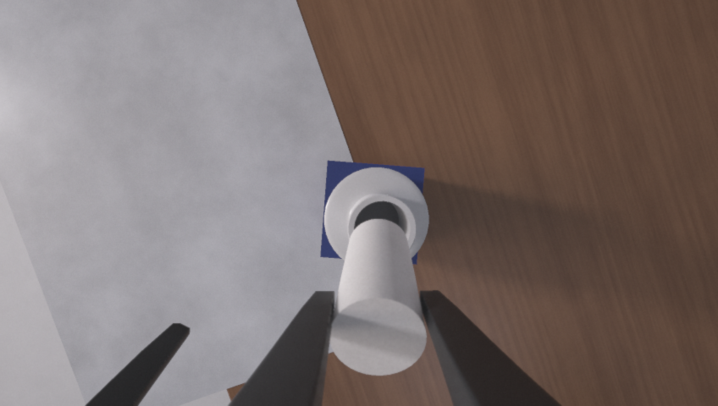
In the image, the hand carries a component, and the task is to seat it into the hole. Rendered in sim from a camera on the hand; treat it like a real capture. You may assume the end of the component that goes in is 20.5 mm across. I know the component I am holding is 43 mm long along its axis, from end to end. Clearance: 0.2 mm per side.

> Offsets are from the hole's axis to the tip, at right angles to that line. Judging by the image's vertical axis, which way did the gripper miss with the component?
Down
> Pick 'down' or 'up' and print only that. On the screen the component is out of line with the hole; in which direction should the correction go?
up
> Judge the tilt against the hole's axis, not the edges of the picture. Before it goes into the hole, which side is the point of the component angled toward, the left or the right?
It's angled toward the right.
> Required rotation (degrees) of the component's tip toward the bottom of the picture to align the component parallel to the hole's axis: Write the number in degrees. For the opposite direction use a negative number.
+21
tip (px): (378, 245)
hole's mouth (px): (382, 229)
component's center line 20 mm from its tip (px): (378, 280)
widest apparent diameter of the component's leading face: 59 px
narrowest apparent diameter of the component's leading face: 51 px
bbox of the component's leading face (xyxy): [349, 218, 407, 270]
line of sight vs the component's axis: 29°
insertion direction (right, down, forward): [0.00, -0.03, 1.00]
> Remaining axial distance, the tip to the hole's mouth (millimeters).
Can't tell exactly from nearly end-on: probably 11 to 27 mm. A look from the side would settle it.
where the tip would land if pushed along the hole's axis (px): (375, 237)
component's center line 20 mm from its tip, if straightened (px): (381, 255)
